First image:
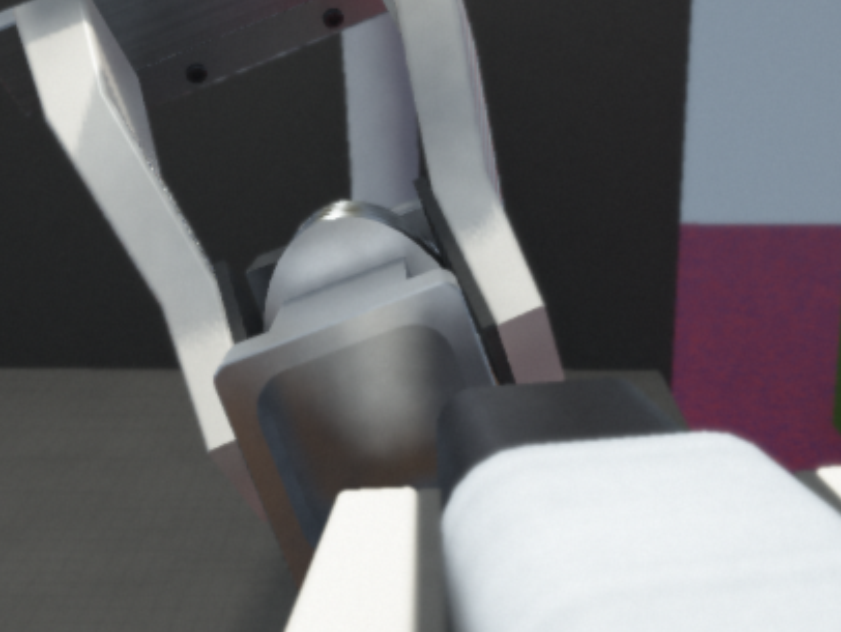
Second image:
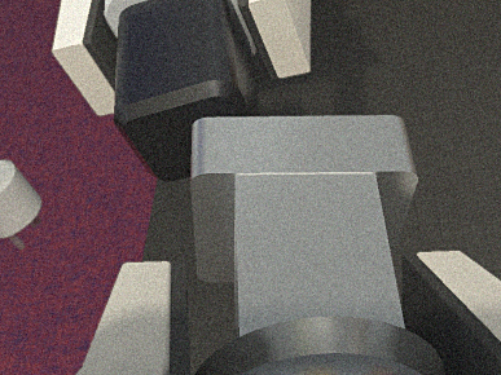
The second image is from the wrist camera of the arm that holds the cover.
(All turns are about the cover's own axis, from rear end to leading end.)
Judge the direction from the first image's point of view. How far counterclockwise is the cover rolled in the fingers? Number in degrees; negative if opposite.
-2
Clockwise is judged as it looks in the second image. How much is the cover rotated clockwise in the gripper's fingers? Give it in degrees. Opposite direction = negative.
-2
